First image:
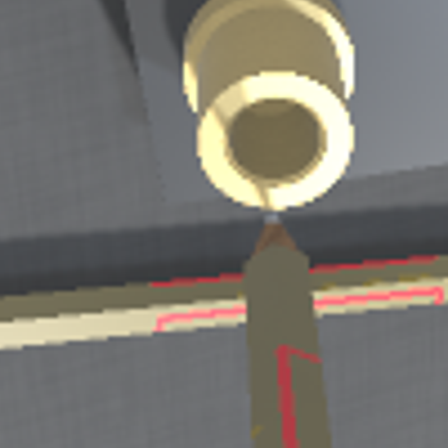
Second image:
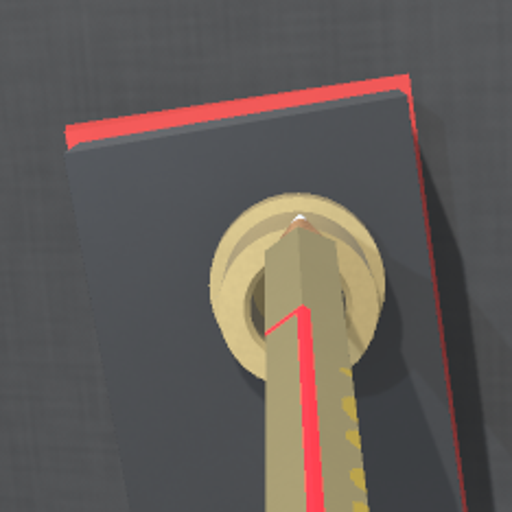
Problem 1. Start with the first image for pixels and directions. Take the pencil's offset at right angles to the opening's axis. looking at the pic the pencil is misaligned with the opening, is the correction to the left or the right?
to the right
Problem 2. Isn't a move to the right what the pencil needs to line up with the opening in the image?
Yes
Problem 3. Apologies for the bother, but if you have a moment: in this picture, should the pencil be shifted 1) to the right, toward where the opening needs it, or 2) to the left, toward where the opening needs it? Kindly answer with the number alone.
1
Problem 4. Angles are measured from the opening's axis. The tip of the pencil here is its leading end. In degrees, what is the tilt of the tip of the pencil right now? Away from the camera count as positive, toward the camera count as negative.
+9°
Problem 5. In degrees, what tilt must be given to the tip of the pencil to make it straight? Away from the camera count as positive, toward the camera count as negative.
-9°
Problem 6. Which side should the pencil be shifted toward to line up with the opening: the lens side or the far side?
the lens side
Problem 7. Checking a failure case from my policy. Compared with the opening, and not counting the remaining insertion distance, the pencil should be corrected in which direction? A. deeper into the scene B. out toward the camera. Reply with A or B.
B
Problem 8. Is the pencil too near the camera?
No
